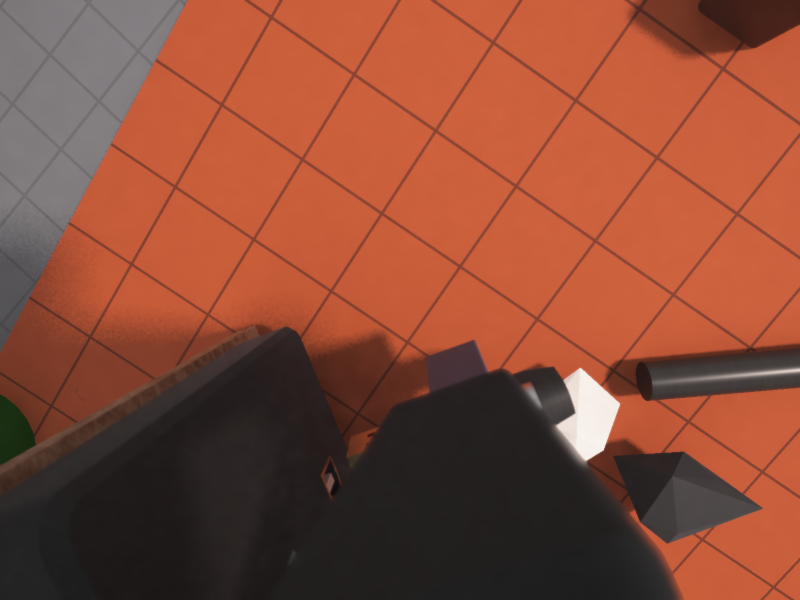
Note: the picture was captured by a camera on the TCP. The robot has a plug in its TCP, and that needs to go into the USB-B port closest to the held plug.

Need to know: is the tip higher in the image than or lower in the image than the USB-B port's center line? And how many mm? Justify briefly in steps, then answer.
Tip at (353, 460), USB-B port at (333, 482)
Gap along the axis ≈ 7.4 mm
Pushed straight in, it lands at (324, 470)
Its miss has a component of 14.8 px toward the top of the picture
Scale that way ≈ 4.5 px/mm
Offset = 14.8 / 4.5 = 3.3 mm
=> 3.3 mm higher
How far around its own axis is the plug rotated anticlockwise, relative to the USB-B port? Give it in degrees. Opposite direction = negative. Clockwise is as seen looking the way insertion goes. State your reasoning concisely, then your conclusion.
Across its tip, its midline runs from (347, 447) to (360, 472)
Matched to the USB-B port, that would run from (347, 445) to (359, 474)
So it's rolled about 9° anticlockwise
=> 9
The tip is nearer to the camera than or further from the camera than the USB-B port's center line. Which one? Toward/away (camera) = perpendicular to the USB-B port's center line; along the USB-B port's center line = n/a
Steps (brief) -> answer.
Tip at (353, 460), USB-B port at (333, 482)
Gap along the axis ≈ 7.4 mm
Pushed straight in, it lands at (324, 470)
Its miss has a component of 5.4 px nearer to the camera
Scale that way ≈ 1.51 px/mm
Offset = 5.4 / 1.51 = 3.6 mm
=> nearer
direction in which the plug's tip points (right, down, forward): [-0.93, 0.35, 0.12]
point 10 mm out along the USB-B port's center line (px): (372, 469)
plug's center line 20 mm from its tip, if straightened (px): (436, 432)
